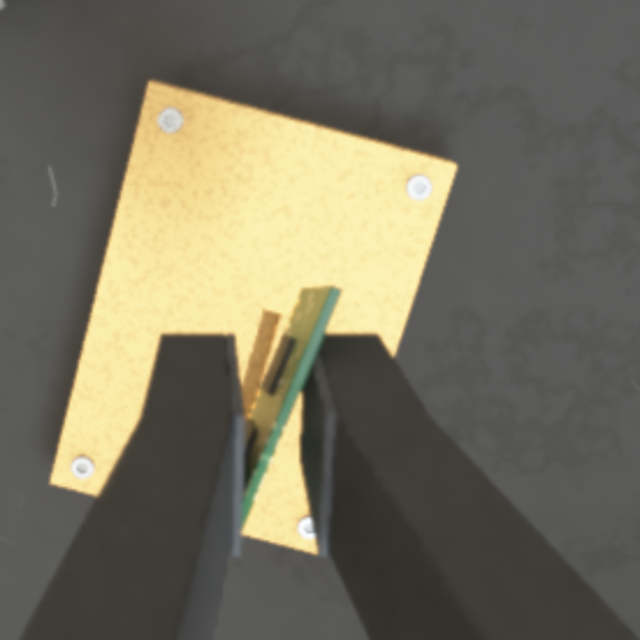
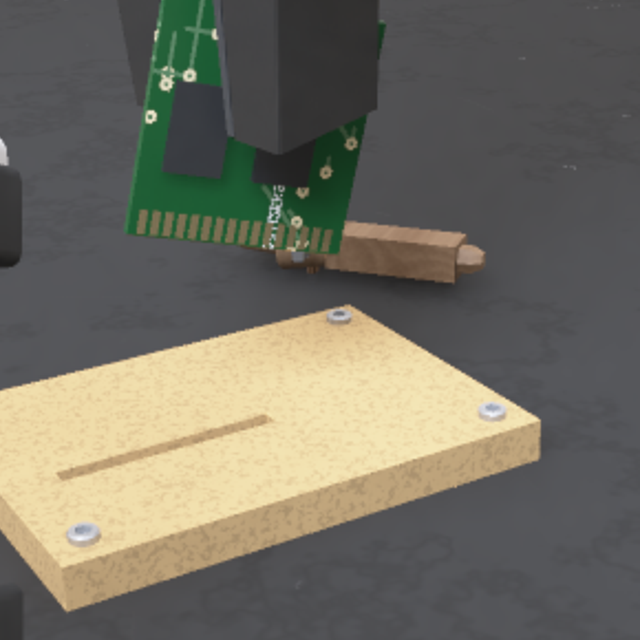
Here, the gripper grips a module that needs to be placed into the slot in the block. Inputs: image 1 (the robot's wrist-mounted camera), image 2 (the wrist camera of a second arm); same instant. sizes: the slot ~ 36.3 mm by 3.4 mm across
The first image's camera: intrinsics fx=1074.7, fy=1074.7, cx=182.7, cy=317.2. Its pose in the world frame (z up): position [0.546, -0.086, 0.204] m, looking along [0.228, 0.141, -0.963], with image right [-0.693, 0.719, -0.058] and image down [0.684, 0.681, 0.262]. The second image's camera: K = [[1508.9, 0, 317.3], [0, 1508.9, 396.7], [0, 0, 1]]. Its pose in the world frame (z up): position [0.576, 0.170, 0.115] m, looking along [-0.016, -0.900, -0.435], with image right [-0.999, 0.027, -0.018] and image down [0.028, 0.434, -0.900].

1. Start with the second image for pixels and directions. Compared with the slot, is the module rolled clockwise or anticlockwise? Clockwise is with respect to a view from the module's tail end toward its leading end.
Clockwise

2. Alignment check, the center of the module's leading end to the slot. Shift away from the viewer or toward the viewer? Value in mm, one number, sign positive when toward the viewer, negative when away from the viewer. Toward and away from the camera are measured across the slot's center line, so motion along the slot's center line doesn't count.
6

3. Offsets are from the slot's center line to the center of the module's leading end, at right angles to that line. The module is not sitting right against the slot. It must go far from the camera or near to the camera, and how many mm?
Near to the camera, by 6 mm.

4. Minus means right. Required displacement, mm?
12 mm

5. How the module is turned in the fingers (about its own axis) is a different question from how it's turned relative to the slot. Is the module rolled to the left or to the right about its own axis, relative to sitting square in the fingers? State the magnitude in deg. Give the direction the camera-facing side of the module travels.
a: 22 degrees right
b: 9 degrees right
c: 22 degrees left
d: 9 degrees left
c

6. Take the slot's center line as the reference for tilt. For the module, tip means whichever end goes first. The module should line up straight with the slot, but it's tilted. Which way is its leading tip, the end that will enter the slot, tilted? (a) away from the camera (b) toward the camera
b

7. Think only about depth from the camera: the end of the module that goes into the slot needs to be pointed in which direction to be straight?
Away from the camera

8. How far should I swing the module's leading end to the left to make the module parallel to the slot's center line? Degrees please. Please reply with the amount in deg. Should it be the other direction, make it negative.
-13
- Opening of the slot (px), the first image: (246, 399)
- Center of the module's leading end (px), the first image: (265, 387)
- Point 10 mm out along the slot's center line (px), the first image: (246, 417)
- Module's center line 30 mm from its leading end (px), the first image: (282, 405)
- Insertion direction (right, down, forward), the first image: [0.06, -0.26, 0.96]
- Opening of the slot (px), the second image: (169, 444)
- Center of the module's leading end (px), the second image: (234, 244)
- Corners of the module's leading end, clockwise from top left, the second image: (123, 232), (334, 252), (338, 255), (126, 235)
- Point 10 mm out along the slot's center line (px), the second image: (165, 386)
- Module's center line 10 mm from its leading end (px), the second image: (246, 179)
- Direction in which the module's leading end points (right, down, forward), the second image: [-0.20, 0.93, 0.30]
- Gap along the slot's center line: 30 mm
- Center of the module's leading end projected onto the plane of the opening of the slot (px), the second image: (242, 423)
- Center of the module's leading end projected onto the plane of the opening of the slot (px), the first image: (263, 336)

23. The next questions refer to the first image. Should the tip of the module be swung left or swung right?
It should be swung right.

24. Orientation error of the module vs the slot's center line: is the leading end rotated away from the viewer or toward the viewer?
Away

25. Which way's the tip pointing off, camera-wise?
Away from the camera.
